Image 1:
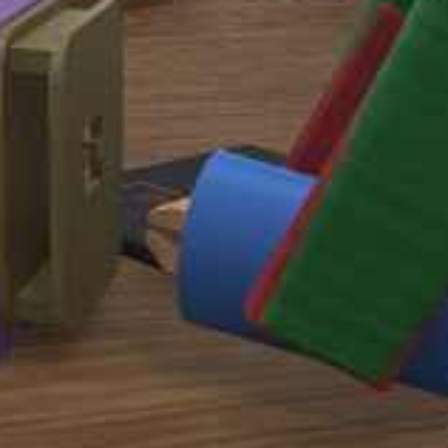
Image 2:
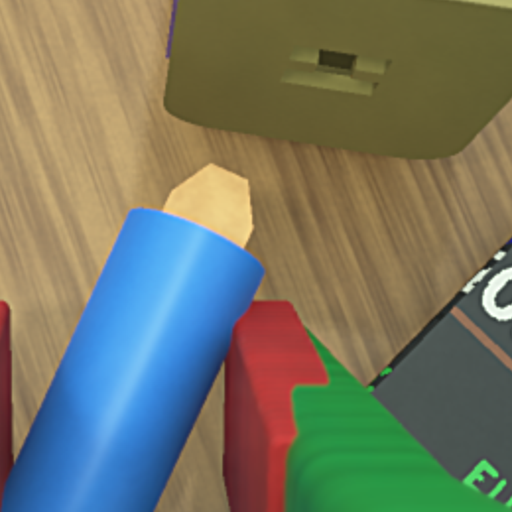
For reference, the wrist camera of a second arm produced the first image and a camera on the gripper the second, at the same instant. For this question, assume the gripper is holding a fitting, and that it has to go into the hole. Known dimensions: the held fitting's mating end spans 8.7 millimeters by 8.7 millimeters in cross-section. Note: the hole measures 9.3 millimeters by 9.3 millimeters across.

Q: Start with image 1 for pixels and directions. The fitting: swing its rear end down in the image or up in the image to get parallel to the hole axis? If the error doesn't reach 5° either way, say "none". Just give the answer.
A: Up
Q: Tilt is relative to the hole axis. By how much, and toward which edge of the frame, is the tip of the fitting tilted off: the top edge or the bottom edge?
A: 10° toward the top edge
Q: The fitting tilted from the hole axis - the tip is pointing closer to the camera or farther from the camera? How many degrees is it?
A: 14° farther
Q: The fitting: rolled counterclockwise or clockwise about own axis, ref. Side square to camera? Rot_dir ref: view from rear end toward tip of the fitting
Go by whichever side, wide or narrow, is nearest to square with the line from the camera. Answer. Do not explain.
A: Counterclockwise
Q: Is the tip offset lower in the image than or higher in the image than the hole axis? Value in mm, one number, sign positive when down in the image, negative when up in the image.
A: 8
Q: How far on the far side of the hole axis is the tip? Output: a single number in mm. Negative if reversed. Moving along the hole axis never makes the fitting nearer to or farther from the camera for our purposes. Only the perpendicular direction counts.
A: -6
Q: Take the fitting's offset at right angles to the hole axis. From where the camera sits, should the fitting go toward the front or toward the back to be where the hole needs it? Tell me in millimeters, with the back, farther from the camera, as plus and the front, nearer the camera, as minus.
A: +6 mm
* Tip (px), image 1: (153, 223)
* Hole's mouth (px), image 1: (93, 155)
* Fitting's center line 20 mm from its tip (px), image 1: (289, 262)
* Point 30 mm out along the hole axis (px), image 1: (310, 172)
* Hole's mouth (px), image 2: (334, 71)
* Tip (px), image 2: (227, 175)
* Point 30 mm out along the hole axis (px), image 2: (297, 372)
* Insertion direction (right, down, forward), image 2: [0.16, -0.95, 0.25]
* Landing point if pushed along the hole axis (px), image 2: (241, 80)
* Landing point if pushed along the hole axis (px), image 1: (77, 216)
